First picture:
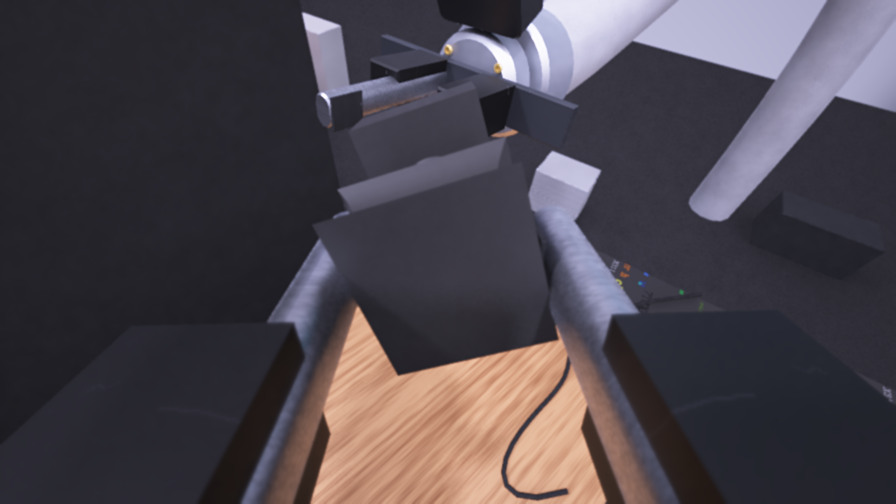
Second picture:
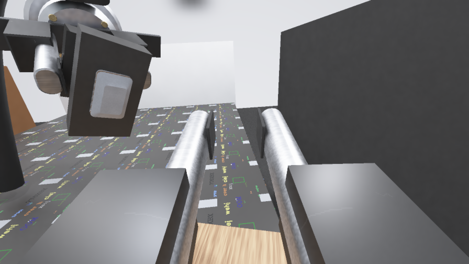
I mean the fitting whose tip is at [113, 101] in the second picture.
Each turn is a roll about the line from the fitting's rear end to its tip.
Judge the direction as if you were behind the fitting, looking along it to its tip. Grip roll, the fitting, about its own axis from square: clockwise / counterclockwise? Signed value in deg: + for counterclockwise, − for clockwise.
+16
